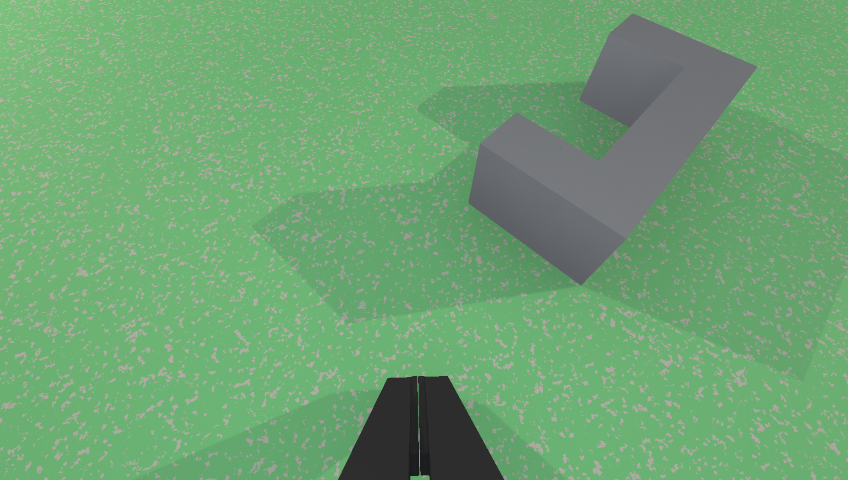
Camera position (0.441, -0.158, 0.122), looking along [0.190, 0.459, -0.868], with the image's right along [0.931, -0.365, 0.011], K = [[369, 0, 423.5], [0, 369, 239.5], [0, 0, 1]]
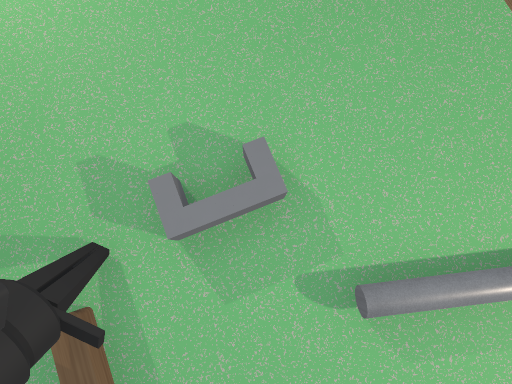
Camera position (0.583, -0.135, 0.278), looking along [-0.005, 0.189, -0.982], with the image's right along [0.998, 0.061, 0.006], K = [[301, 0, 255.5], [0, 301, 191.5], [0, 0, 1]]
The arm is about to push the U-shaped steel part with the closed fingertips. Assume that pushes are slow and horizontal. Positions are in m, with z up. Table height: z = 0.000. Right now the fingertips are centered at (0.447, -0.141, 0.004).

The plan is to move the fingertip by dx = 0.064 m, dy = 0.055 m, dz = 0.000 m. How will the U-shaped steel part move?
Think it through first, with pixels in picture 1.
The push goes from (417, 384) to (519, 187).
In picture 1, it goes mostly up.
The center of mass is at (623, 144). Projected to the push's height, it's at (609, 165).
The push's line passes left of the center of mass.
Pushing up, left of the center of mass, turns it clockwise.
Answer: It slides, and turns clockwise by about 10° (seen from above).
